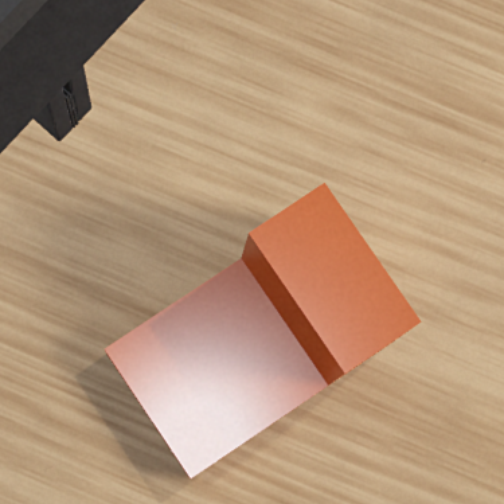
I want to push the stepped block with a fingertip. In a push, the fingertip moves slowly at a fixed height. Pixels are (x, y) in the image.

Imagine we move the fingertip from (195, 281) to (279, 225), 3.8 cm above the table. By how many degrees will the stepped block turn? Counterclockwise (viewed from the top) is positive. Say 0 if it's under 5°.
-27
